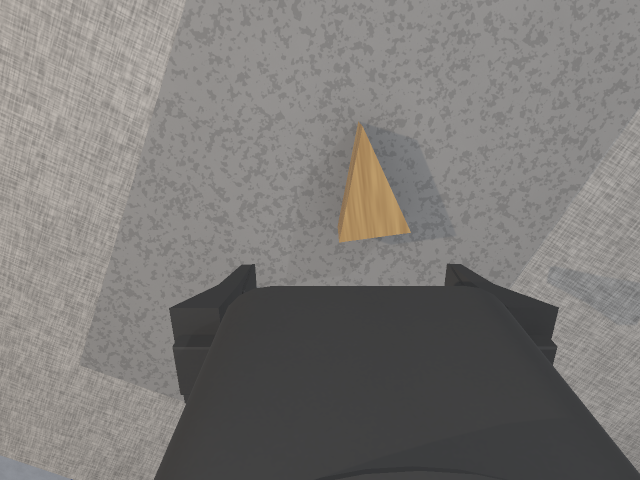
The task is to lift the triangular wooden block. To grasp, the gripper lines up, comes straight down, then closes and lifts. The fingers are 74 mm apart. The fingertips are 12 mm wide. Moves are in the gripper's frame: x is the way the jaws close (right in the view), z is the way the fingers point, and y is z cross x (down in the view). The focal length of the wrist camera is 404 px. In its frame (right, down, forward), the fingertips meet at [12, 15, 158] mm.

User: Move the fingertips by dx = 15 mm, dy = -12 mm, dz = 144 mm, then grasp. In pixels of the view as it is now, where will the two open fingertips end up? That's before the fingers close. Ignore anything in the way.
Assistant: [306, 170] and [411, 169]

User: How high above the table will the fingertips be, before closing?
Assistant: 14 mm

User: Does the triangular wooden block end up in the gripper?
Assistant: Yes.
